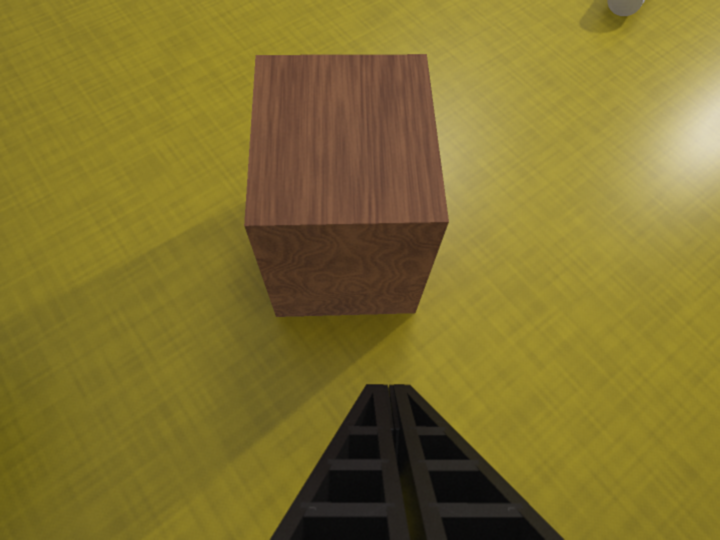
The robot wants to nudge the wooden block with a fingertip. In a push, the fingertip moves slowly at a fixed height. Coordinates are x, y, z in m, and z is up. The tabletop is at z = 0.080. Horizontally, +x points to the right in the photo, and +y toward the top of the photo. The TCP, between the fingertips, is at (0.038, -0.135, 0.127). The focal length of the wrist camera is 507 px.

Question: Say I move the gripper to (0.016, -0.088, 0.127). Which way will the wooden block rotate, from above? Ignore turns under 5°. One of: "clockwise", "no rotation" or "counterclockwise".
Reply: clockwise

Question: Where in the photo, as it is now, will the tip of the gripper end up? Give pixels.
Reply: (303, 234)

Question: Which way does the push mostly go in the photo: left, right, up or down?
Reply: up

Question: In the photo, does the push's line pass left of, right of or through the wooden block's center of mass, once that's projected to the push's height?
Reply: Left of it
